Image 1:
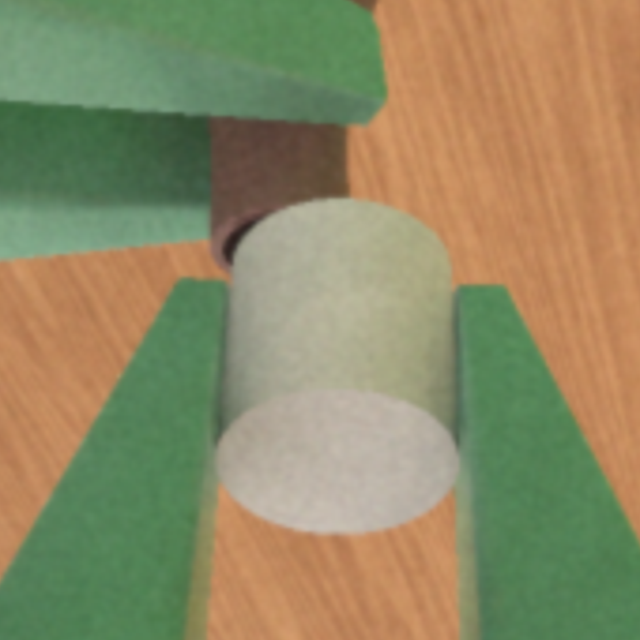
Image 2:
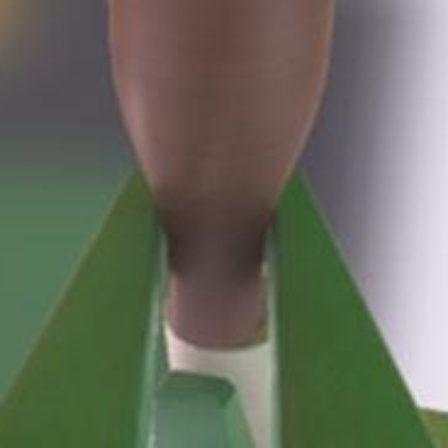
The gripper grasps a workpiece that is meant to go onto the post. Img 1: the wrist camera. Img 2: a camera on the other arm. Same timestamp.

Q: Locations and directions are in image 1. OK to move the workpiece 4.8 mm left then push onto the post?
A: Not yet. Tilt the workpiece's rear end 3.1 degrees right and 8.4 degrees to the far side, pivoting on its leading end. Then make that move, and guide it straight on.
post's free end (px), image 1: [280, 249]
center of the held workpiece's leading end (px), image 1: [342, 271]
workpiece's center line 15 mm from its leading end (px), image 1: [338, 432]
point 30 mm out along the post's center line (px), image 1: [286, 625]
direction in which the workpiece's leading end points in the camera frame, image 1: [0.00, -0.62, 0.78]
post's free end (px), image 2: [213, 313]
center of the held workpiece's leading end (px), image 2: [231, 302]
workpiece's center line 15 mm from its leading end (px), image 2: [241, 394]
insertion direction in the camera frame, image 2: [0.05, -0.87, -0.50]
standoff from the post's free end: 2.4 mm
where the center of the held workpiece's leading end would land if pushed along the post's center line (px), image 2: [232, 287]
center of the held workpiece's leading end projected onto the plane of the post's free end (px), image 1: [341, 245]
